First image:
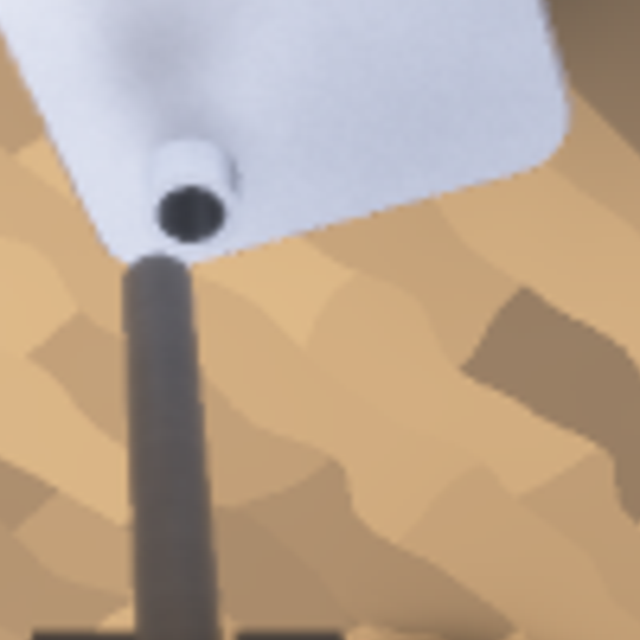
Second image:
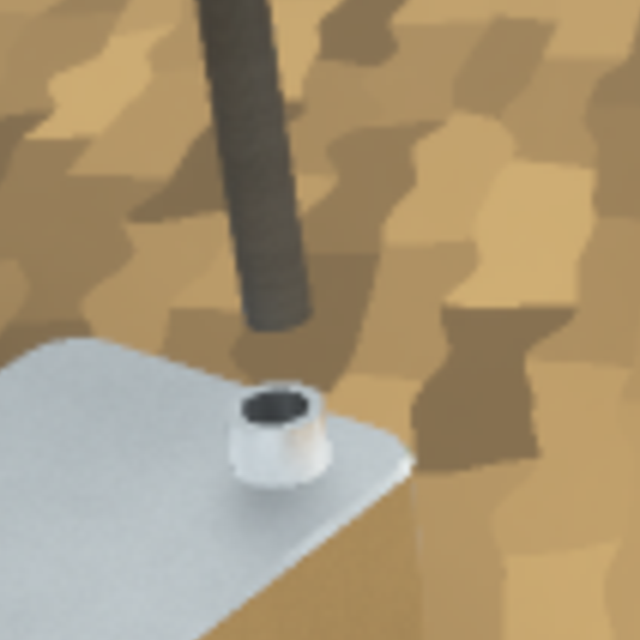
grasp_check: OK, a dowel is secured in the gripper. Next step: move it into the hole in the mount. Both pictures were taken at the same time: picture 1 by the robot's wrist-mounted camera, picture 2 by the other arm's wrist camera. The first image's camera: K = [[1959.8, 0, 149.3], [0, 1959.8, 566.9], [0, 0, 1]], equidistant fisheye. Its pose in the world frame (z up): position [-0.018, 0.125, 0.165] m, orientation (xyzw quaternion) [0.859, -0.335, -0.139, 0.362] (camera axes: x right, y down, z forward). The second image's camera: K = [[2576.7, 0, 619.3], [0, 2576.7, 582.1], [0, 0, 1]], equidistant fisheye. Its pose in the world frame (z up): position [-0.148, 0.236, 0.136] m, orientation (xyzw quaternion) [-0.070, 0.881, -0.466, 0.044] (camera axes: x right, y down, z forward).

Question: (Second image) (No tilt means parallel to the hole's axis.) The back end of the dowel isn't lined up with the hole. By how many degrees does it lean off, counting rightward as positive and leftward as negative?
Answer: -3°

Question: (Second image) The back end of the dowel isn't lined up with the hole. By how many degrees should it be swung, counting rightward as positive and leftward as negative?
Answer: +3°

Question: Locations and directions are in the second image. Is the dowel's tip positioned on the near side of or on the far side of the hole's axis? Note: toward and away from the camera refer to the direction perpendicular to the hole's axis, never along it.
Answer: Near side

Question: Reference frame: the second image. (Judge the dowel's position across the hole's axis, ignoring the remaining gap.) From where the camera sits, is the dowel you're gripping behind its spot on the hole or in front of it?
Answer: In front

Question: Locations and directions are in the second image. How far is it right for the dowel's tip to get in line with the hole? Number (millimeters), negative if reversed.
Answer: -1.1

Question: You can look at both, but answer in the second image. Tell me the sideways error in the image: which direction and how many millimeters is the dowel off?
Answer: Right, 1.1 mm
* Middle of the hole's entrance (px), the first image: [191, 214]
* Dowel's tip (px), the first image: [157, 283]
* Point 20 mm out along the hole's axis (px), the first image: [196, 357]
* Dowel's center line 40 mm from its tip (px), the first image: [177, 613]
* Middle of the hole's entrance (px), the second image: [274, 407]
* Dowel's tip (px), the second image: [278, 315]
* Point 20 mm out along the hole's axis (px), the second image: [256, 205]
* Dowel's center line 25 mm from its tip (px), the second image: [239, 47]
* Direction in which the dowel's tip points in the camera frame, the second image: [0.07, 0.82, 0.57]
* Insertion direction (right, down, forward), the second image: [0.01, 0.83, 0.56]
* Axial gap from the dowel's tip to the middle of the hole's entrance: 10.8 mm
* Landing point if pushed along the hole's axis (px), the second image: [288, 423]
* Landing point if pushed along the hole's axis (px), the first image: [156, 210]

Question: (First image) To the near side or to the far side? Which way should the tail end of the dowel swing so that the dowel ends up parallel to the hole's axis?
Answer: Far side

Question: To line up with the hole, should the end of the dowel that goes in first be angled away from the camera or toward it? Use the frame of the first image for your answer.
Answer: toward
